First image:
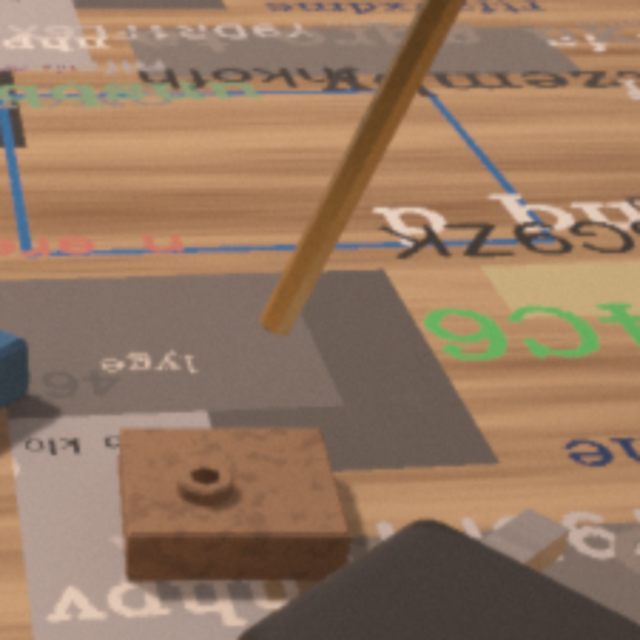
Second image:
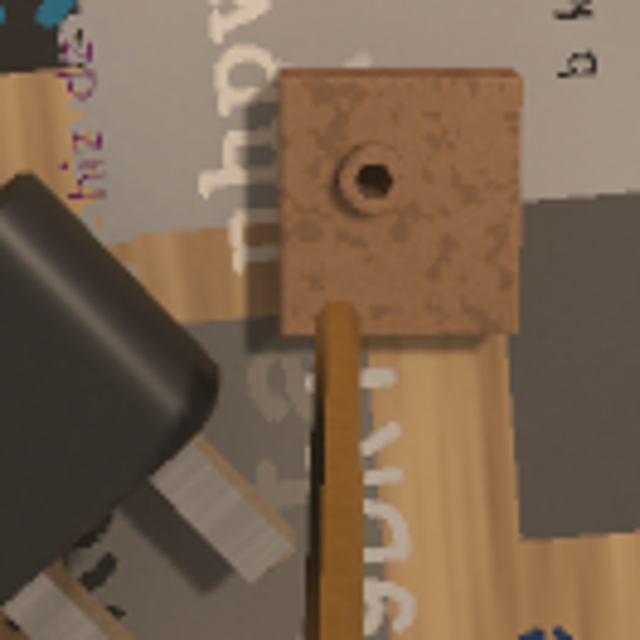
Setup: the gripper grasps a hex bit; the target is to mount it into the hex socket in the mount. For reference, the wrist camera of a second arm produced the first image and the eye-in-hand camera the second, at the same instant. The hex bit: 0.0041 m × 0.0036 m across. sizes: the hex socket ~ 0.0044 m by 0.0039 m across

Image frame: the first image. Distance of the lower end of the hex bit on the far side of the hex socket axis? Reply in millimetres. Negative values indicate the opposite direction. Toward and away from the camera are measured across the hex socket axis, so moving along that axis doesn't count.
-3
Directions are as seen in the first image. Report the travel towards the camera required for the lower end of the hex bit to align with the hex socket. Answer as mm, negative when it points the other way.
-3
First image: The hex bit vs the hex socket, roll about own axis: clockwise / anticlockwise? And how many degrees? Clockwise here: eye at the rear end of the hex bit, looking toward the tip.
Hard to tell from this view: somewhere between 8° clockwise and 22° anticlockwise. I'd look again from closer, or from another side.
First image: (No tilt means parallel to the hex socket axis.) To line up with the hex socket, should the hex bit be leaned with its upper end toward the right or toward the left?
Its upper end should be leaned toward the left.
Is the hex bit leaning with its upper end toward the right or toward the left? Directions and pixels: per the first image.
Its upper end is leaning toward the right.
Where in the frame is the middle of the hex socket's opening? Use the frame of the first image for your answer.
(205, 476)
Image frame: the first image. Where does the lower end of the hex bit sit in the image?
(273, 327)
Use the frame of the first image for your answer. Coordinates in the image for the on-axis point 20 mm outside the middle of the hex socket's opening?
(215, 341)
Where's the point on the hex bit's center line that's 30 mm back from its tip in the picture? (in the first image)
(392, 99)
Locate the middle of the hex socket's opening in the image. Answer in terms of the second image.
(373, 181)
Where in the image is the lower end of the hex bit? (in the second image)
(338, 315)
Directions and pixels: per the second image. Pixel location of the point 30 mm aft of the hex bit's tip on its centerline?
(334, 586)
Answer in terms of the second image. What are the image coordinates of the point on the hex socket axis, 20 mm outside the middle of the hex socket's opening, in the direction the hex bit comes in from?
(383, 233)
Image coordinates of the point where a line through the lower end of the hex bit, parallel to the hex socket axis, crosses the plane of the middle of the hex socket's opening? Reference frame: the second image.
(334, 239)
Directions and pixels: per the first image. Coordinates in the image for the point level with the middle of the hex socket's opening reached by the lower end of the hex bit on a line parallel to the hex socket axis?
(257, 494)
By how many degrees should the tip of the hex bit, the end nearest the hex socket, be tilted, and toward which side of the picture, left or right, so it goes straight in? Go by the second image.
4° to the left
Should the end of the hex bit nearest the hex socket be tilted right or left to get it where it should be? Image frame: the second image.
left
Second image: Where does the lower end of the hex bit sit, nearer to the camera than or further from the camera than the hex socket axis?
further
